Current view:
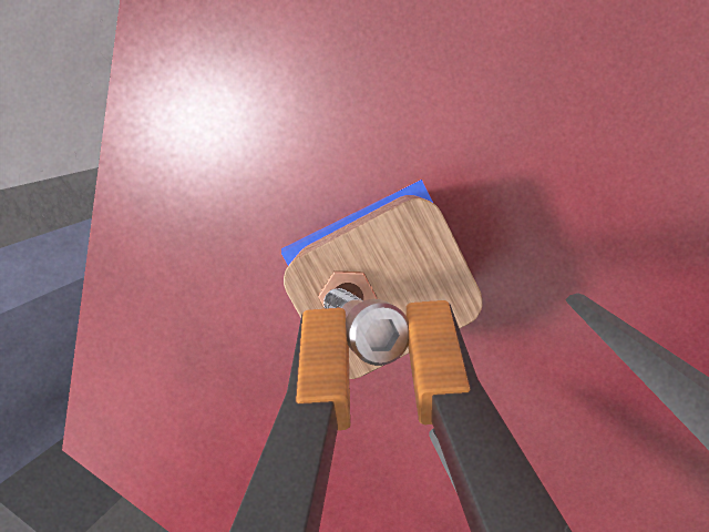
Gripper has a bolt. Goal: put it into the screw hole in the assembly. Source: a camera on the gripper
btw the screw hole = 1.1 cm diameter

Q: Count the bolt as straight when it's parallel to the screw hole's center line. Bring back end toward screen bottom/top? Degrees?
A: Toward screen bottom, 5.1°
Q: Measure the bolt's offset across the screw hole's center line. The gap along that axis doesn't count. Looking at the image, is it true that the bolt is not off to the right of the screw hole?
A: Yes
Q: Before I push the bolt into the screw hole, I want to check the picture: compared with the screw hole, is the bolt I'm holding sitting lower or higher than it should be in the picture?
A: lower
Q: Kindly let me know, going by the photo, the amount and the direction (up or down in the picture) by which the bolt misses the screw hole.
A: Down, 1 mm
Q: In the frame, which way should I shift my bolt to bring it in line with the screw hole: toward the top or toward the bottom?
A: top
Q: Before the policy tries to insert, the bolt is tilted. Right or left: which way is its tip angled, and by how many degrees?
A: Left, 14.8 degrees
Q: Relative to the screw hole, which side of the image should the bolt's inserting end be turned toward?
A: Right
